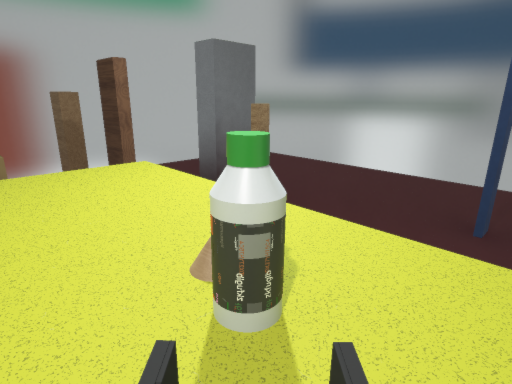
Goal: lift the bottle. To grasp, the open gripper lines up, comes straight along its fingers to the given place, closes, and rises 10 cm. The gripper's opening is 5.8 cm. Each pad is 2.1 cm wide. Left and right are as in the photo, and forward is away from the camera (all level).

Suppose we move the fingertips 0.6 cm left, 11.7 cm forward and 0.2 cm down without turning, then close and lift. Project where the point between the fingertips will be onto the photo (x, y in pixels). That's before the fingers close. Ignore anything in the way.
[247, 238]

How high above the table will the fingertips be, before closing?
5.4 cm

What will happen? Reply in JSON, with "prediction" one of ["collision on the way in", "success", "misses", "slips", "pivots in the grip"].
{"prediction": "success"}
